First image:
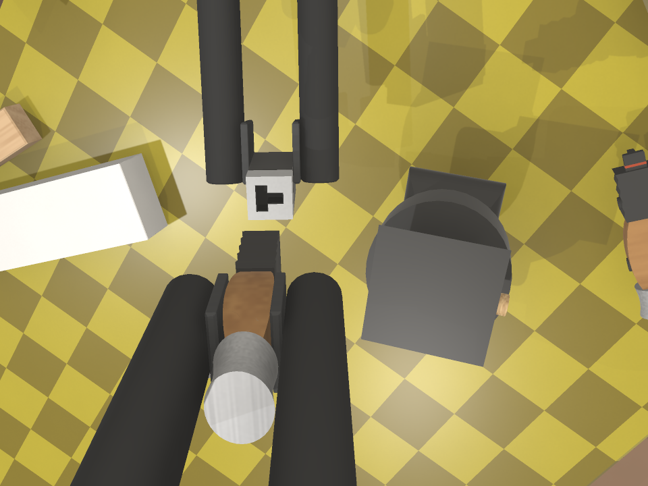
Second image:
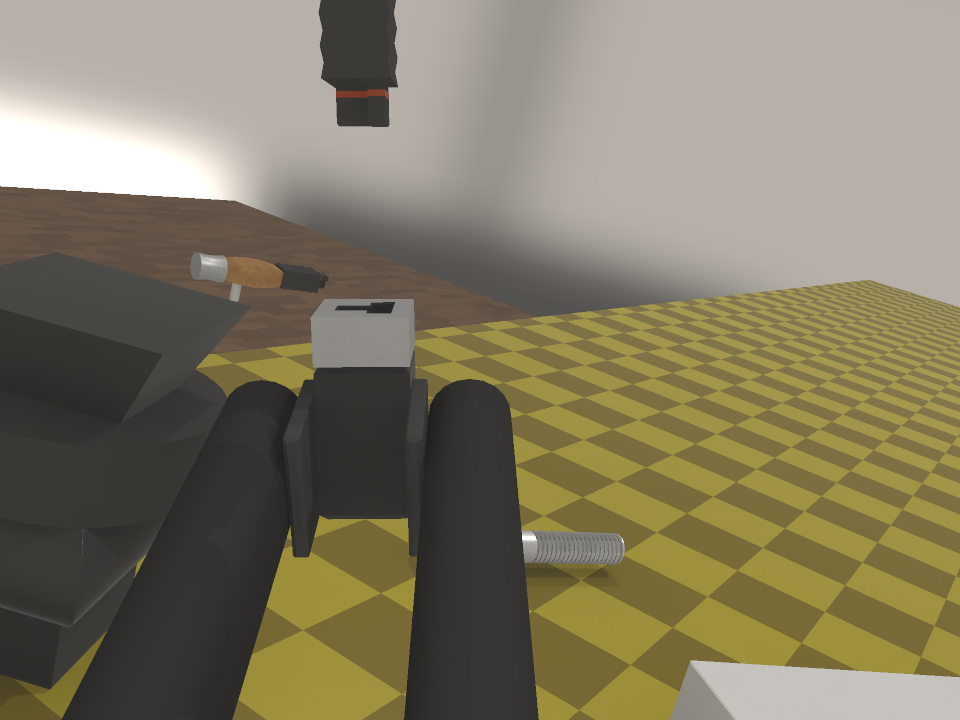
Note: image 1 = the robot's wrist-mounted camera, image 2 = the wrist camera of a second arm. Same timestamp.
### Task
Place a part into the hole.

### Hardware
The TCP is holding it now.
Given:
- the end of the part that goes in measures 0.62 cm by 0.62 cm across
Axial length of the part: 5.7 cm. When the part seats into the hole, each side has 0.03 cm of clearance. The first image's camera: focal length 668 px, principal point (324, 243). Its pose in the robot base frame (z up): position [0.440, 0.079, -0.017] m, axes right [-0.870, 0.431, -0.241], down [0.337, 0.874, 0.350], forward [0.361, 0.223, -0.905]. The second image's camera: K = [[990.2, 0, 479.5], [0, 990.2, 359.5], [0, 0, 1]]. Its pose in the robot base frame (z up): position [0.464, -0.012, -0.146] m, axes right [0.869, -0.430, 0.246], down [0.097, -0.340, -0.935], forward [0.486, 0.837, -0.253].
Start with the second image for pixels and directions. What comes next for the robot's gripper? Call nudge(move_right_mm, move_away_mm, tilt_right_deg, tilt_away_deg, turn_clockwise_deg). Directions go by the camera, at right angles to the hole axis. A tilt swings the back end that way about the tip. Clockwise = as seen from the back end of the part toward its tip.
nudge(-0.5, -4.3, 0, -4, 0)
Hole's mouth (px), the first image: (269, 198)
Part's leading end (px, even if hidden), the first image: (263, 246)
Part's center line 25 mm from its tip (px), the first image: (255, 301)
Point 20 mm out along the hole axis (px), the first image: (263, 225)
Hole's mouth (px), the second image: (364, 307)
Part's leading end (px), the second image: (362, 126)
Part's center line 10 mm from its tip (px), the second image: (360, 42)
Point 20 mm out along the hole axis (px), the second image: (359, 146)
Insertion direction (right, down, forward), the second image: [0.00, 0.97, 0.25]
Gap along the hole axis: 22.3 mm
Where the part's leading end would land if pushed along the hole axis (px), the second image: (368, 301)
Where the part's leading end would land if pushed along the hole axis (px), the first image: (270, 214)
